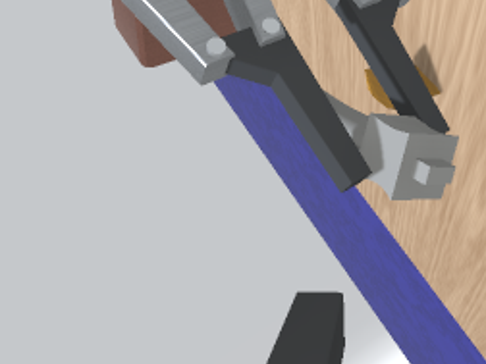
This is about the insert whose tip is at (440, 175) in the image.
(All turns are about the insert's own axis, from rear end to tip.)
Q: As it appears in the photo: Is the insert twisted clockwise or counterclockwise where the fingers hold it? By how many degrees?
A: clockwise, 28 degrees
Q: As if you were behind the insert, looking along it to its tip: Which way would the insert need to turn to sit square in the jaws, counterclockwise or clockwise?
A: clockwise
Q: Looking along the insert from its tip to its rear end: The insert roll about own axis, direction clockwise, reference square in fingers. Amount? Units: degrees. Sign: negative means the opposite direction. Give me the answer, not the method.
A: 28
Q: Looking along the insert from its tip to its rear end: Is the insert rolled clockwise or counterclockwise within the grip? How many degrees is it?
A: clockwise, 28 degrees
